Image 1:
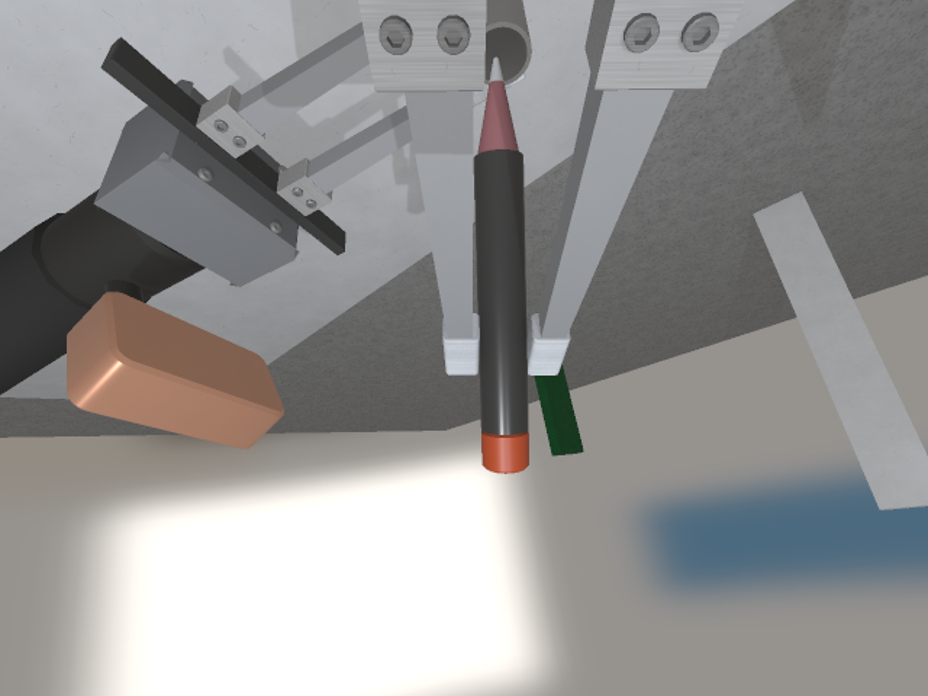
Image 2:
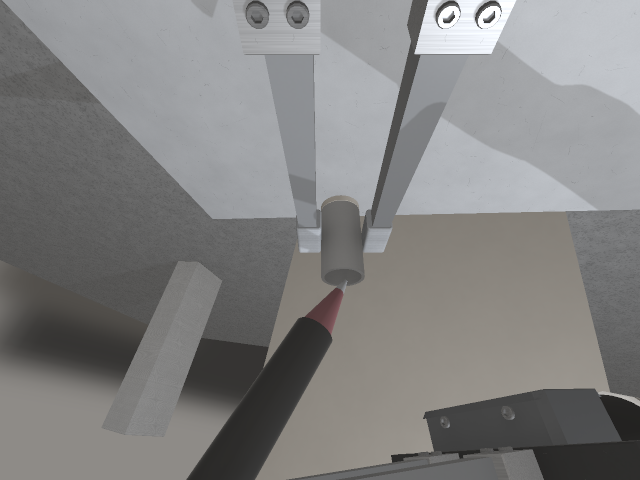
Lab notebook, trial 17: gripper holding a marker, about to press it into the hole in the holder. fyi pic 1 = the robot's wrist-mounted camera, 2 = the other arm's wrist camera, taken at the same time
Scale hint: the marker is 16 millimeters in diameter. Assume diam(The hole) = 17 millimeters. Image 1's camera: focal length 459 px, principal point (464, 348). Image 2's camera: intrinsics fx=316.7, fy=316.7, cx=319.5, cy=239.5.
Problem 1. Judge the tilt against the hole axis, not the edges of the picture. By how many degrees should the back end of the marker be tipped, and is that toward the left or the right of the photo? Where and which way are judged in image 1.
7°, toward the right.

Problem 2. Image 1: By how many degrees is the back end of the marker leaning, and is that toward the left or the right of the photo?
7°, toward the left.

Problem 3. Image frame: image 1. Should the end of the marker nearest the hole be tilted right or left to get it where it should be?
left

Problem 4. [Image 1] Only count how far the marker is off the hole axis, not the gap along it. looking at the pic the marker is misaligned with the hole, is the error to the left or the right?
to the left

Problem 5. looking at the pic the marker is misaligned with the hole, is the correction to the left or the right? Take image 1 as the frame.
to the right

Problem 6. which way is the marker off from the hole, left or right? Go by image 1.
left

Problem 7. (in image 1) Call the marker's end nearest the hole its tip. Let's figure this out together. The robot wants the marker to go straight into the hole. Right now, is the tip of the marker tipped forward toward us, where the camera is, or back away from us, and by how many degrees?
Forward toward us, 32 degrees.

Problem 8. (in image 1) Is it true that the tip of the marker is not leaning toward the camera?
No

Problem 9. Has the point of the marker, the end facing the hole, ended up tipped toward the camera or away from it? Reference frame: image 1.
Toward the camera

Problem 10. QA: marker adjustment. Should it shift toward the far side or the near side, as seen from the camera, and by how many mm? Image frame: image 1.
Far side, 1 mm

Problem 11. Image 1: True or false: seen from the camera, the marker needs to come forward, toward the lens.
False

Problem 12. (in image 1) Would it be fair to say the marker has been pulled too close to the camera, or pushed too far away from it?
pulled
